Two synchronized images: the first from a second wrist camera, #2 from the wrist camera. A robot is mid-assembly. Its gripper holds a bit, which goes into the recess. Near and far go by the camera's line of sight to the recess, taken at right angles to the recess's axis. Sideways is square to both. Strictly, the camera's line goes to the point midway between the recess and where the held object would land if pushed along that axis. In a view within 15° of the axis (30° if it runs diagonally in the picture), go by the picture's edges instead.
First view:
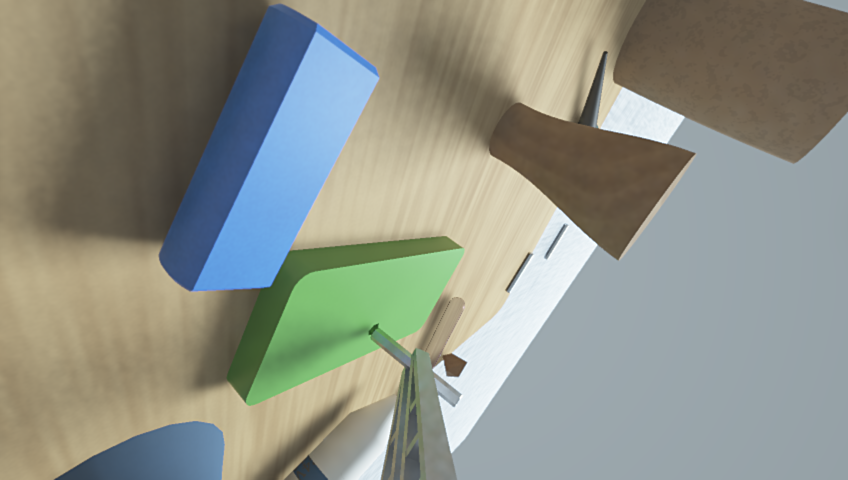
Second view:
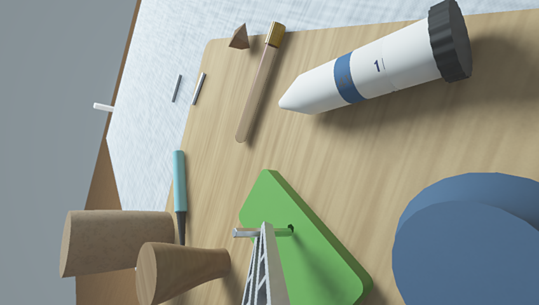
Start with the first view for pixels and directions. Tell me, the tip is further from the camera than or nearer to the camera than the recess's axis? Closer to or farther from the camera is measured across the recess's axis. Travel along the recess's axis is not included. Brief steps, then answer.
The first view: tip at (374, 333), recess at (373, 329)
The second view: tip at (289, 232), recess at (290, 228)
Let g be the gap along the axis, d the offset away from the first view's camera, and s the offset downward in the first view
s ≈ 0.7 mm
In the first view it looks 1.0 mm out along the axis: 0.93 g + 0.37 d = 1.0
In the second view it looks 2.0 mm across the axis (down is positive): -0.99 d - 0.12 s = 2.0
Solving: g = 1.9 mm, d = -2.1 mm
Answer: Nearer

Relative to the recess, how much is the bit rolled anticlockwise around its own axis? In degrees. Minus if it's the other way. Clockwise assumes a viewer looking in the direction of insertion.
1

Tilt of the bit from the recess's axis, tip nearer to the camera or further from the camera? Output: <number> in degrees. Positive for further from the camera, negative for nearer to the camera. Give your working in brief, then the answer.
If it were straight, the bit would be seen about 69° from end-on
It's seen about 73° from end-on
Its back end leans 73 - 69 = 4° further from the camera, so its tip points nearer to the camera
Answer: -4

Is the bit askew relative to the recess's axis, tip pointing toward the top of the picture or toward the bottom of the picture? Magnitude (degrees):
3° down
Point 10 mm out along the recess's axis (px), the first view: (393, 348)
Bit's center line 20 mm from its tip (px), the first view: (420, 370)
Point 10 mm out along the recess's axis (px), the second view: (277, 229)
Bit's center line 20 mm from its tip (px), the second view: (260, 232)
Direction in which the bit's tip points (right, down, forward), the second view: [0.79, 0.17, 0.59]
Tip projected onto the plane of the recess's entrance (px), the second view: (292, 232)
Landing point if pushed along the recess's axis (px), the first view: (370, 329)

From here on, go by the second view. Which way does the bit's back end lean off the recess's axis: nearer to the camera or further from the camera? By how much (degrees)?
4° further

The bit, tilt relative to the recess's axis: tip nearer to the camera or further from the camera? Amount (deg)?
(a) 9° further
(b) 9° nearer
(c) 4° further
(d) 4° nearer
d
